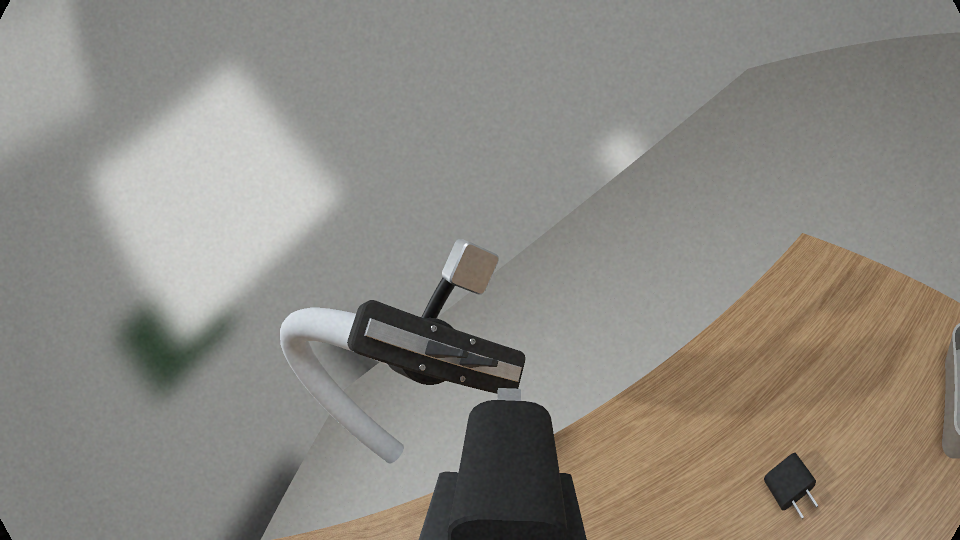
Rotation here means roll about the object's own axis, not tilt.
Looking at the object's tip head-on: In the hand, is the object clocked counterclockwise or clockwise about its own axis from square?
counterclockwise
